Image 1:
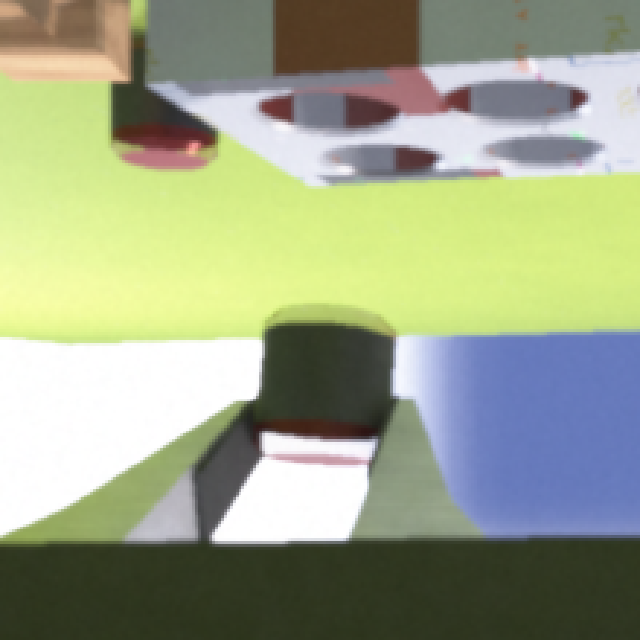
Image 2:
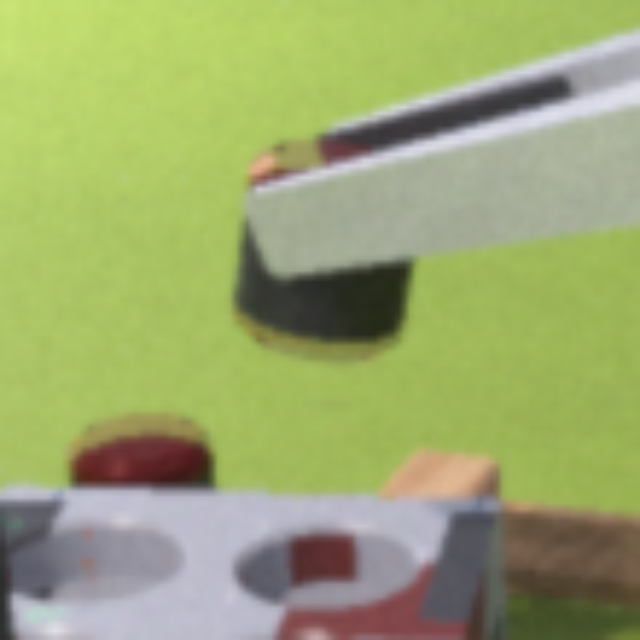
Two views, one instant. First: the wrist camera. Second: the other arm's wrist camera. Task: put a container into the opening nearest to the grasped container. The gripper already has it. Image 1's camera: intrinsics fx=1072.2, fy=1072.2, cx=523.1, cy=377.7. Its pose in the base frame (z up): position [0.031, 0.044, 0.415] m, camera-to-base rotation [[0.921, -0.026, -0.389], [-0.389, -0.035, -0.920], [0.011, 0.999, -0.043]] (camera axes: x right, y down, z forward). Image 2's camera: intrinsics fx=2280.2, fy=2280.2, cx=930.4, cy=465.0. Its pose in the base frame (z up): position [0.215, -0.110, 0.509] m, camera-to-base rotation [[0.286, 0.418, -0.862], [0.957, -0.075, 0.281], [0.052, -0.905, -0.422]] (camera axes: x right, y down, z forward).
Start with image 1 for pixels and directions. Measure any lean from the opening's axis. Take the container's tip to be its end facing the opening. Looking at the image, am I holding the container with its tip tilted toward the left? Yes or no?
No
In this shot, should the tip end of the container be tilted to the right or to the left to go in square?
It should be tilted to the left.
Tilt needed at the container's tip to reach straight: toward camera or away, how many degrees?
Toward, 10°
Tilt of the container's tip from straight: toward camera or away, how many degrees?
Away, 10°
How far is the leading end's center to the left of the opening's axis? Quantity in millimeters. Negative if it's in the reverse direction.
-0.3
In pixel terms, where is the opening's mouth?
(329, 115)
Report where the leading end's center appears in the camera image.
(331, 318)
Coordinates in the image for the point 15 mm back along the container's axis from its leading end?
(324, 410)
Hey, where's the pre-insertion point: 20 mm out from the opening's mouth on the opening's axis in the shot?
(329, 238)
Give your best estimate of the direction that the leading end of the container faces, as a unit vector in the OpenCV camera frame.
[0.04, -0.97, 0.22]
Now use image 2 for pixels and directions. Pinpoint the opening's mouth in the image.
(329, 563)
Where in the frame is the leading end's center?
(316, 334)
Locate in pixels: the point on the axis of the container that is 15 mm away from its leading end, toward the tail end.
(332, 224)
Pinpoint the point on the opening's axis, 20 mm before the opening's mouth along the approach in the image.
(320, 426)
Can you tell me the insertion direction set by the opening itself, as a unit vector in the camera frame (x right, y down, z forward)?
[-0.05, 0.91, 0.42]
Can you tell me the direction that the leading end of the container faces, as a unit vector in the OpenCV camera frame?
[-0.23, 0.89, 0.38]
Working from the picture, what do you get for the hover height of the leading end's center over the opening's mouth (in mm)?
33.0
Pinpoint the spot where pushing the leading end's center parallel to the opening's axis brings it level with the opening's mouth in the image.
(331, 565)
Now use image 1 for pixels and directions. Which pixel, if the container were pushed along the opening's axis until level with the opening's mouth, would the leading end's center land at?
(330, 115)
